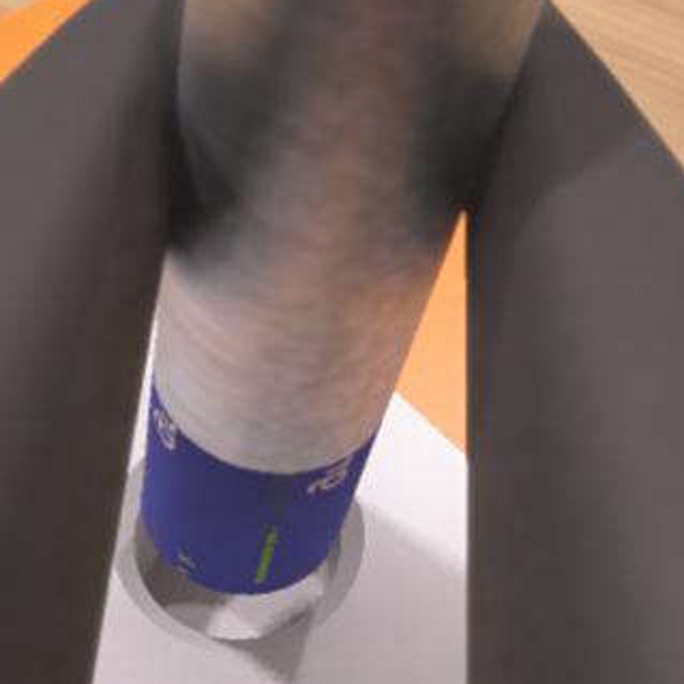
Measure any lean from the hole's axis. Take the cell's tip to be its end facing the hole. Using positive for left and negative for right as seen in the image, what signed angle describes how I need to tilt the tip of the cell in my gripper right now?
-4°
